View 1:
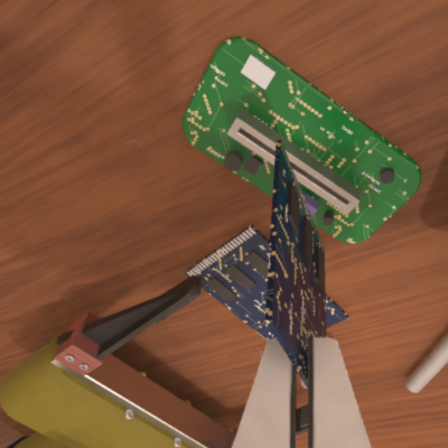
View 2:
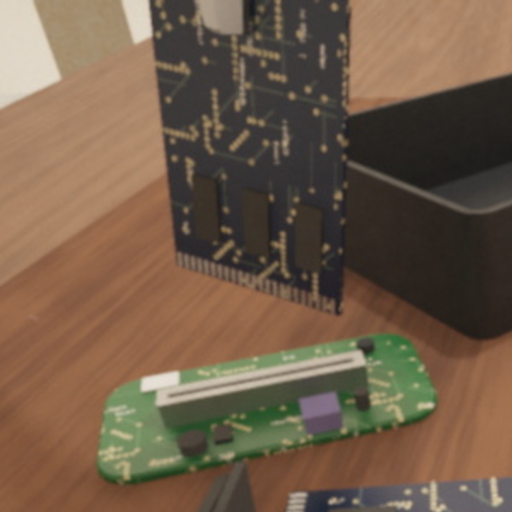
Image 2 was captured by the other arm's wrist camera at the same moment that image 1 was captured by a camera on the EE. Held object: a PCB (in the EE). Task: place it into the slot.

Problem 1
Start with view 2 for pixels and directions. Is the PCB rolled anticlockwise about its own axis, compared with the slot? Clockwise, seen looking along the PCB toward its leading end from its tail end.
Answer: no
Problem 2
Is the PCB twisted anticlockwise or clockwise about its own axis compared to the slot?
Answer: clockwise
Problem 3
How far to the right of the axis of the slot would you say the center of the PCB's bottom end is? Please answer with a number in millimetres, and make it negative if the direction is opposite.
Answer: 4.2
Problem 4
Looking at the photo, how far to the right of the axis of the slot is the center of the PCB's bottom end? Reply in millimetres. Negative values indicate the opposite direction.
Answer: 4.2
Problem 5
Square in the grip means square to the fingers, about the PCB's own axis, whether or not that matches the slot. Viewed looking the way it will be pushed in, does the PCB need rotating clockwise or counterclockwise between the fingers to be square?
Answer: clockwise
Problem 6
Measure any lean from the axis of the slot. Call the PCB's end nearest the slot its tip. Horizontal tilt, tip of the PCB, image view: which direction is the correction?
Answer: Right
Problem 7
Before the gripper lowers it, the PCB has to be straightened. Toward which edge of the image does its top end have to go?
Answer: Left
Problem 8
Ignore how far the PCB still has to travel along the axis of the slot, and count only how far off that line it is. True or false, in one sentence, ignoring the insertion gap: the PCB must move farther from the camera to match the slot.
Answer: False, it must not move farther from the camera.
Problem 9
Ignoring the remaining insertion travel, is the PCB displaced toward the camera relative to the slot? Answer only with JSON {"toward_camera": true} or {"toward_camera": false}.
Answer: {"toward_camera": false}
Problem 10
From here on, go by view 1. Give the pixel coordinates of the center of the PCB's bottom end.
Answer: x=302, y=199
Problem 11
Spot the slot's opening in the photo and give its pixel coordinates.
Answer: x=295, y=168
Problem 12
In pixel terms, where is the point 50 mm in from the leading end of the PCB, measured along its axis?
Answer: x=301, y=320
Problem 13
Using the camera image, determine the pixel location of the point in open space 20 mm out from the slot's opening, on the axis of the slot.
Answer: x=285, y=200
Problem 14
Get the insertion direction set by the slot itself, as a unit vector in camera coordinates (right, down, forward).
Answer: [0.19, -0.73, 0.66]
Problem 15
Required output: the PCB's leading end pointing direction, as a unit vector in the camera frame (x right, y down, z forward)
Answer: [0.03, -0.80, 0.59]
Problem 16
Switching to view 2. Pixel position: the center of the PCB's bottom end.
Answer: x=257, y=289
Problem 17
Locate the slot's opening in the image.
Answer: x=262, y=377
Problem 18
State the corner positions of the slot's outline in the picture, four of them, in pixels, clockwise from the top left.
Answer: x=169, y=393, x=351, y=357, x=352, y=361, x=169, y=397
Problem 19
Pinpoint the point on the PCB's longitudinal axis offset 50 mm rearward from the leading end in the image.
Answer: x=247, y=66
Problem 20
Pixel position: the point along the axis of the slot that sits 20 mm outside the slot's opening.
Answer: x=244, y=307
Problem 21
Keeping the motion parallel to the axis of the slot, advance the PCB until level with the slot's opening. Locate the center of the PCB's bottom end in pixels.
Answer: x=276, y=364
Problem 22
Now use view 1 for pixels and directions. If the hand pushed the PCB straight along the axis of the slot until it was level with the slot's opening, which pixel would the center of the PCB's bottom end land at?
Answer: x=312, y=164
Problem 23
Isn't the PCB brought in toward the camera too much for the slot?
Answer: Yes
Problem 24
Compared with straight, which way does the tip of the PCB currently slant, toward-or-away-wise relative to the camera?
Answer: Toward the camera
